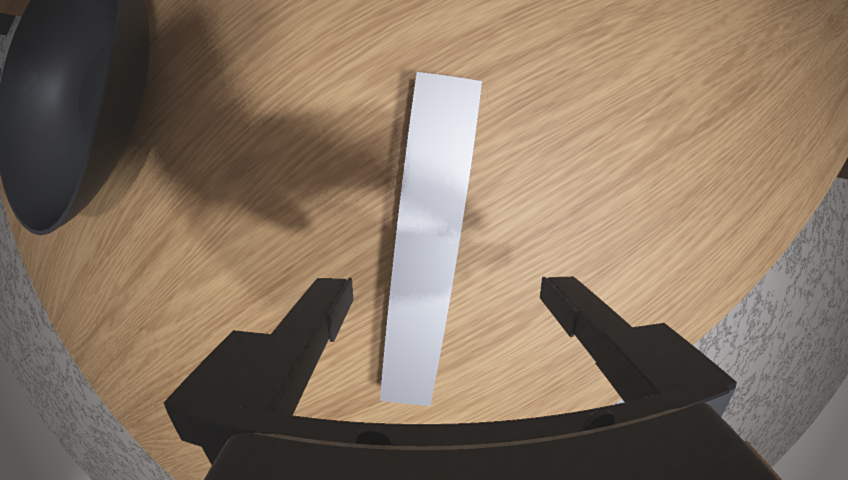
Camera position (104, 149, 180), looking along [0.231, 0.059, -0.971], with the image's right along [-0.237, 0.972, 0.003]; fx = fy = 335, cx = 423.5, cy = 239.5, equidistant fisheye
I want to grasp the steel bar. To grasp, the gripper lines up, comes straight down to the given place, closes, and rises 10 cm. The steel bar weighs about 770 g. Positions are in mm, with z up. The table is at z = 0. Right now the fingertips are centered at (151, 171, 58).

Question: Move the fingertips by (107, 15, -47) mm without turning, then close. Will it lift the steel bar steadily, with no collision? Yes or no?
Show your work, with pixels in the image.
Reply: Open fingertips: (364, 409) and (478, 408)
Their height above the table: 11 mm
Way in: clear.
Between the pads: nothing. They close 4 mm to the side of it.
Answer: No
